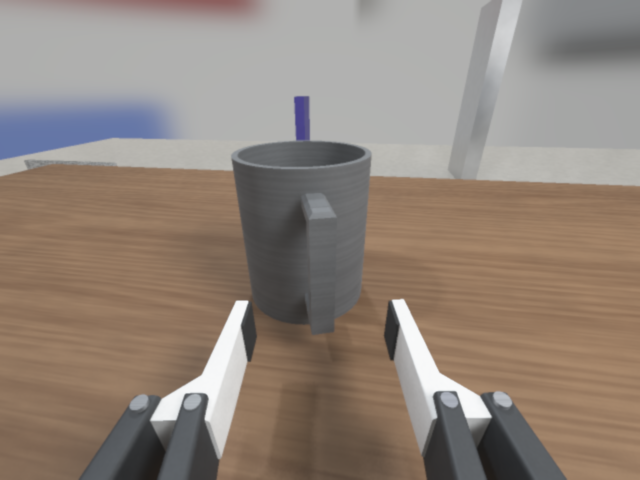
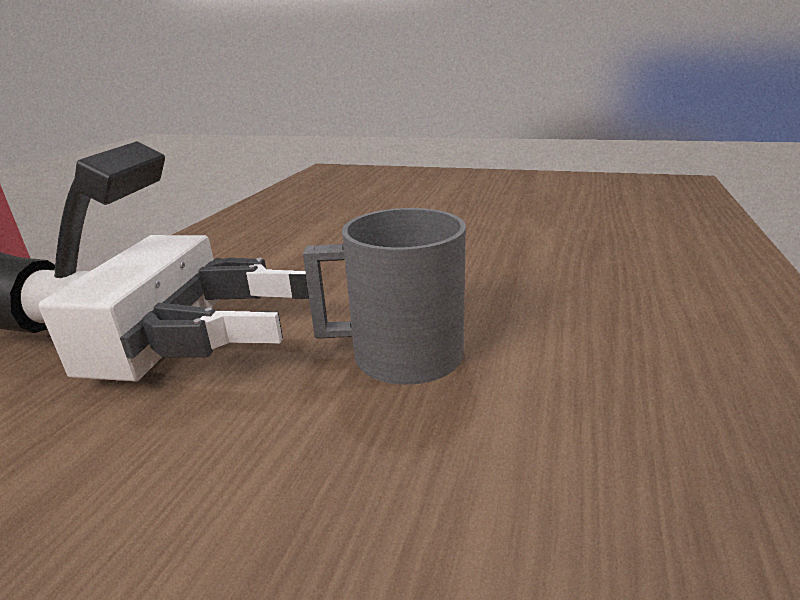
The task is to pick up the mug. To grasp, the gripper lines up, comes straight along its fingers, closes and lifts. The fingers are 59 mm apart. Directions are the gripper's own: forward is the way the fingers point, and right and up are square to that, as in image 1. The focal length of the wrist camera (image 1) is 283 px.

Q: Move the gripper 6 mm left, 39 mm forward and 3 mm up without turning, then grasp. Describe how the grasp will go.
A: It's held firmly, and lifts cleanly.

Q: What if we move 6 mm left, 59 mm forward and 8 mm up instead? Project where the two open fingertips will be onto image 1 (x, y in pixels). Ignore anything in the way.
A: [262, 240] and [357, 239]

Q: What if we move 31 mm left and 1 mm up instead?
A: [184, 318] and [316, 317]

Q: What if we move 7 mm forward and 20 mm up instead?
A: [252, 273] and [386, 272]

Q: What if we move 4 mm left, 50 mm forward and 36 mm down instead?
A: [270, 305] and [359, 304]

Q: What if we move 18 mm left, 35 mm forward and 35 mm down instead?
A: [243, 321] and [338, 320]

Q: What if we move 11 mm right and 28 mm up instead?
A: [275, 267] and [421, 266]

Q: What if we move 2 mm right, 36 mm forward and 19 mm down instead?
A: [274, 300] and [373, 299]

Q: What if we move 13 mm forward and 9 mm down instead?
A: [261, 314] and [378, 313]
